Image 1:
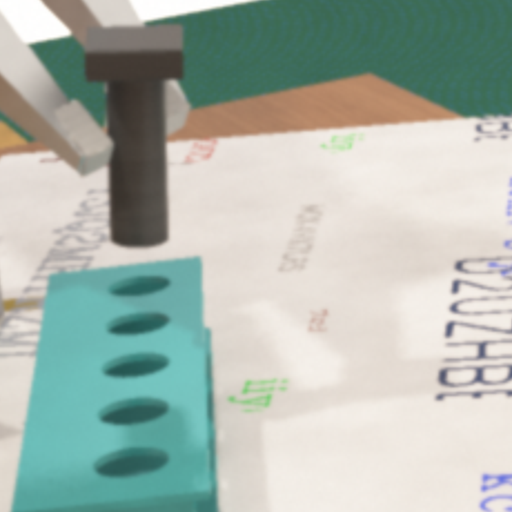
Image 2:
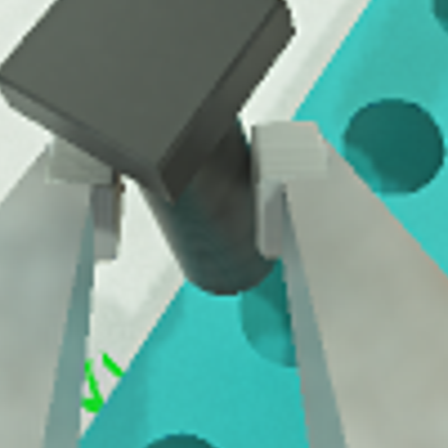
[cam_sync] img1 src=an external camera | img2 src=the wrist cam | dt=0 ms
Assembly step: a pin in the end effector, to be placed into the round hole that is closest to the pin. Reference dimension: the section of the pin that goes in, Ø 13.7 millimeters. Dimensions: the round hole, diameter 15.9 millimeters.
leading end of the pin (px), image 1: (139,238)
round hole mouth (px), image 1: (135,365)
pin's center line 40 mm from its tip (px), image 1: (135,69)
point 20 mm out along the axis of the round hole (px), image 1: (124,282)
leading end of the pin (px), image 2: (228,242)
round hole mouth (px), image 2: (293,309)
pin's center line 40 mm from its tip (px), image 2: (154,74)
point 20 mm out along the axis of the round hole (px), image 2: (279,264)
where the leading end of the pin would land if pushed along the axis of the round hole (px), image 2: (255,310)
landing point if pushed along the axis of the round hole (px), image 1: (155,358)
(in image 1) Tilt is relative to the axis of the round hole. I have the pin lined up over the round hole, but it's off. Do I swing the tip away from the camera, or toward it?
Toward the camera.
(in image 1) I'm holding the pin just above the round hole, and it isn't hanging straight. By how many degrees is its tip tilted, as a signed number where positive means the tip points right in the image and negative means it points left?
-6°
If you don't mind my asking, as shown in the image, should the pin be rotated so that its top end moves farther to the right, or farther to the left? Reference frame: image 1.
Its top end should move 6° farther to the left.
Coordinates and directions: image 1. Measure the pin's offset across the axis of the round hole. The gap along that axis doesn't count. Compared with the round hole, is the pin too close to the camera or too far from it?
Too far
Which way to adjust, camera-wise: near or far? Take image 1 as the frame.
Near.
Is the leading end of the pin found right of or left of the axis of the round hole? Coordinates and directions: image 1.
right
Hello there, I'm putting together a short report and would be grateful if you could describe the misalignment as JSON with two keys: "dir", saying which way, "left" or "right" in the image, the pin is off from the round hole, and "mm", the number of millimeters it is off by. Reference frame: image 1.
{"dir": "right", "mm": 4.8}
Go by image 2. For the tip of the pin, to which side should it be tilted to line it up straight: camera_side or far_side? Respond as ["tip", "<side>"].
["tip", "far_side"]
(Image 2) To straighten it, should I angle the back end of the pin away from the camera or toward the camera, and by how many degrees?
Toward the camera, 6 degrees
